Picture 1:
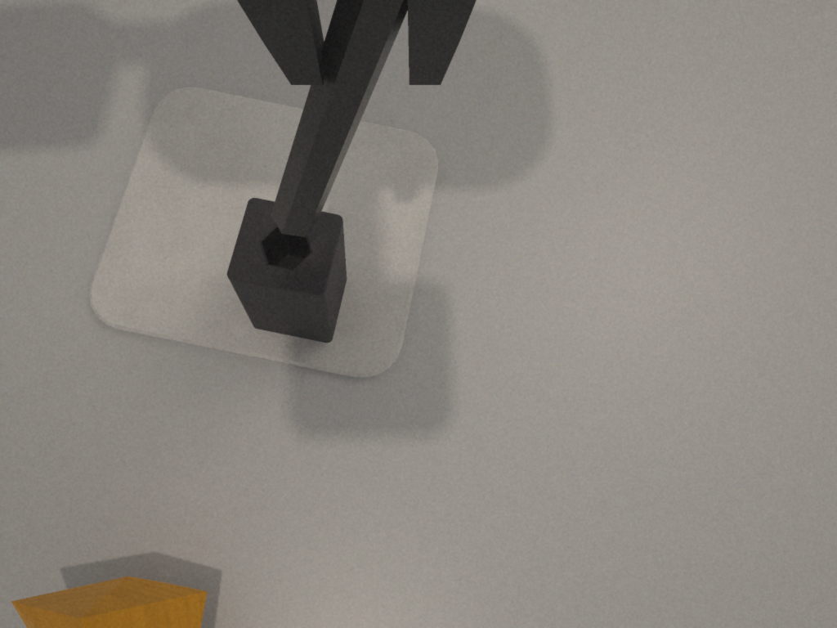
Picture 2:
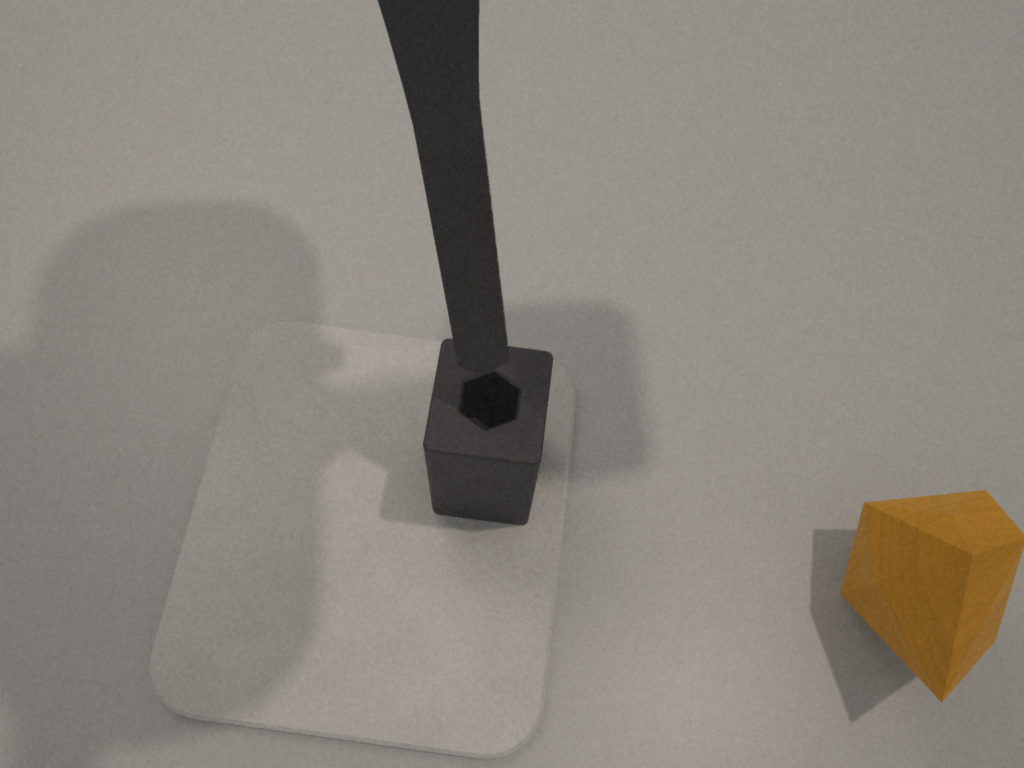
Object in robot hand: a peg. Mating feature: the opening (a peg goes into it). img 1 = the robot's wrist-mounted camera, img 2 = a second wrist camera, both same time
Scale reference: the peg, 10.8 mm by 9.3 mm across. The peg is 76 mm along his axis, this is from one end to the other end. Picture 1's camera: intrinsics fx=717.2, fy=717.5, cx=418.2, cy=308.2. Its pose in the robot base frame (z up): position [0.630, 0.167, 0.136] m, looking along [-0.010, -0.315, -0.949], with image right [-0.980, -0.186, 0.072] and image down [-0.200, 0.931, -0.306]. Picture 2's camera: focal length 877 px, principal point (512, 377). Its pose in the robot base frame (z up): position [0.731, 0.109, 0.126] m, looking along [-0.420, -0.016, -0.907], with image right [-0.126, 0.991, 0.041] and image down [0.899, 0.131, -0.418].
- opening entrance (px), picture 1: (285, 245)
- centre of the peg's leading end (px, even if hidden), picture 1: (294, 218)
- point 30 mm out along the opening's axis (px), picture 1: (271, 190)
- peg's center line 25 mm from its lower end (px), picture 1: (316, 158)
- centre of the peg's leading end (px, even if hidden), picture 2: (483, 354)
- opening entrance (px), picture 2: (489, 399)
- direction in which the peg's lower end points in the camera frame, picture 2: [0.07, 0.64, 0.77]
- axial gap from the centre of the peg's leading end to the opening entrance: 13.4 mm
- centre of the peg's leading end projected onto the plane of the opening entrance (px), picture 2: (482, 384)
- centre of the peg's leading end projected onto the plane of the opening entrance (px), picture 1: (299, 241)

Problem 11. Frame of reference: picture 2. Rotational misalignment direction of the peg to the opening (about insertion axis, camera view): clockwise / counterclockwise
counterclockwise

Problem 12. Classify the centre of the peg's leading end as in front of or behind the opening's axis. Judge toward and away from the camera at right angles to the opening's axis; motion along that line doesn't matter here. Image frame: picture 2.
behind

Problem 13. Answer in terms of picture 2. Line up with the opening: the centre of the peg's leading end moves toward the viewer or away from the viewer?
toward

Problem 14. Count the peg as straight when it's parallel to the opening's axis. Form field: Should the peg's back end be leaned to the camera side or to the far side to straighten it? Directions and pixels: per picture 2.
The back end should be leaned 15° to the camera side.

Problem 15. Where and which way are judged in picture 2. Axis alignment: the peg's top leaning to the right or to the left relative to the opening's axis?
left
